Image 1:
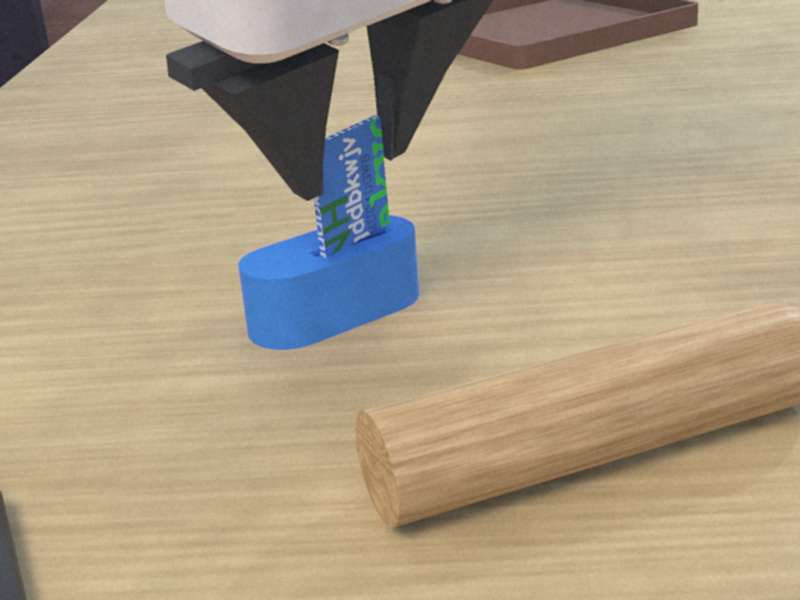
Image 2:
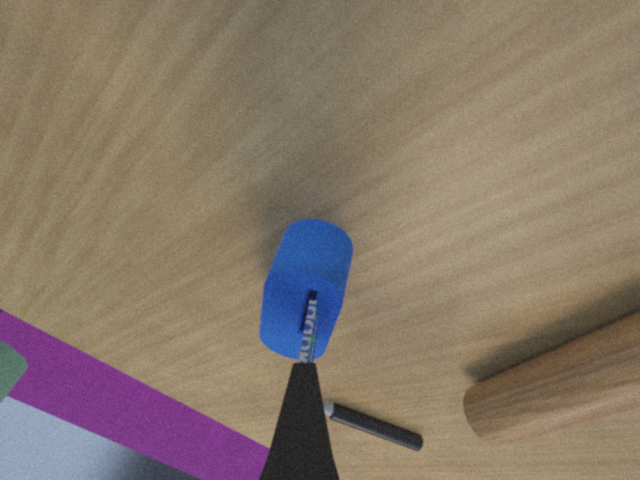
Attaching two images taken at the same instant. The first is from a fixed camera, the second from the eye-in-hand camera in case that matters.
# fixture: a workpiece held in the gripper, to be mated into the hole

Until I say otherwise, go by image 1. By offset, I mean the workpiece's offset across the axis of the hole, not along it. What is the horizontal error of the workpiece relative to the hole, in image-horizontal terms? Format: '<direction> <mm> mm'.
right 1.2 mm
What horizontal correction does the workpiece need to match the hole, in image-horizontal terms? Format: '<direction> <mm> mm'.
left 1.2 mm
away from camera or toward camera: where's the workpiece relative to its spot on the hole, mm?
toward camera, 2.0 mm
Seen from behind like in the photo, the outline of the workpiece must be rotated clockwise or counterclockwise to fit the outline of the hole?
clockwise
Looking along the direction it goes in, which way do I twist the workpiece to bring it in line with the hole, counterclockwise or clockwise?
Twist it 8° clockwise.
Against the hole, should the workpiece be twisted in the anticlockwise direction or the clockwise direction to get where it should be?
clockwise
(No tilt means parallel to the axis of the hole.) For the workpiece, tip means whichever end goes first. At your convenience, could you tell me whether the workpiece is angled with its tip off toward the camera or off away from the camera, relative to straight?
Away
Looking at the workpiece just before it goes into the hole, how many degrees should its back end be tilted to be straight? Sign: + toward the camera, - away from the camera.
-6°
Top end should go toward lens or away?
away
